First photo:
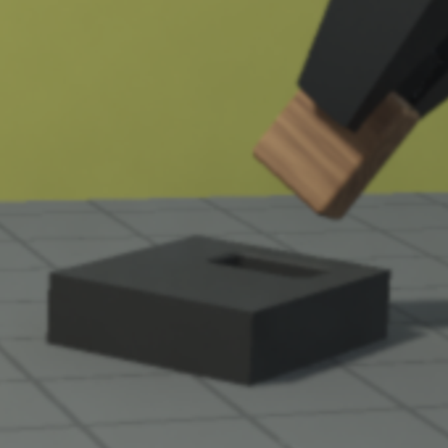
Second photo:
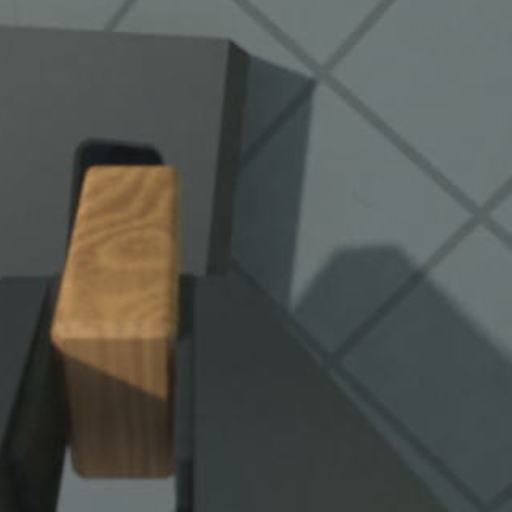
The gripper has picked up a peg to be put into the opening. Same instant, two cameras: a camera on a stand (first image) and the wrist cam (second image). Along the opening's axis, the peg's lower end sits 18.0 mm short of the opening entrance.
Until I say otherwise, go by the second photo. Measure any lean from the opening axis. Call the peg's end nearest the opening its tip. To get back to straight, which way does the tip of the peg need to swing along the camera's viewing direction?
Toward the camera

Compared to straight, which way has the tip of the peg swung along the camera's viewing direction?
Away from the camera

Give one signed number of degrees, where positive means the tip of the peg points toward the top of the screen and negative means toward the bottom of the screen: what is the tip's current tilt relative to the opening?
34

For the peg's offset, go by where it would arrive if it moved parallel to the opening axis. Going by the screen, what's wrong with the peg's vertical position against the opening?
It's low

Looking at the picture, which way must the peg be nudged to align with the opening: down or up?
Up

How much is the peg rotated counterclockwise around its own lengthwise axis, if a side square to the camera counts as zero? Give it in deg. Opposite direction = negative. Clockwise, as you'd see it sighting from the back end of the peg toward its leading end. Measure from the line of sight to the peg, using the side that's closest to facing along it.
7

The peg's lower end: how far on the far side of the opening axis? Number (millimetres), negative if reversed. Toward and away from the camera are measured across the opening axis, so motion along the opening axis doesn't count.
-10.7

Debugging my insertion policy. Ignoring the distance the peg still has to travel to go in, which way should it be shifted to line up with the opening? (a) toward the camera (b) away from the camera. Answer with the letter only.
b

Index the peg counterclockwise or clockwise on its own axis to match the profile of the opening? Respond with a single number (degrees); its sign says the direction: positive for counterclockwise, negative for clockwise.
-1
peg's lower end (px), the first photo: (294, 188)
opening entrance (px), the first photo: (270, 265)
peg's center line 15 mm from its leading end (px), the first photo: (330, 141)
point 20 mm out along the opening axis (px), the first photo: (273, 186)
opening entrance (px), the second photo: (113, 226)
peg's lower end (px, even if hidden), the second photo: (137, 237)
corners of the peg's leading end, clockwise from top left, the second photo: (95, 169), (172, 169), (174, 297), (106, 297)
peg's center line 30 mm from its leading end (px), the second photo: (122, 385)
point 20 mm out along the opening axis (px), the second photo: (65, 235)
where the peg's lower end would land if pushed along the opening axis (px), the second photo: (172, 228)
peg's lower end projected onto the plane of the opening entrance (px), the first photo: (290, 257)
